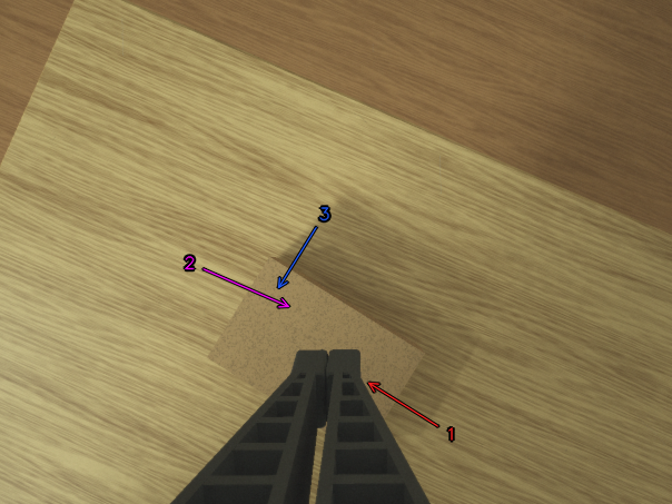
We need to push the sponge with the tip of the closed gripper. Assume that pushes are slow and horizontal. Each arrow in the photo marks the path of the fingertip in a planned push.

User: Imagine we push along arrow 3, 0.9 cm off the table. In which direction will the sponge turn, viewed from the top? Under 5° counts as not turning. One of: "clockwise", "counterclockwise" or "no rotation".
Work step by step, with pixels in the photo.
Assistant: The push goes from (316, 227) to (278, 287).
In the photo, it goes mostly down.
The center of mass is at (317, 351).
The push's line passes left of the center of mass.
Pushing down, left of the center of mass, turns it counterclockwise.
Answer: counterclockwise
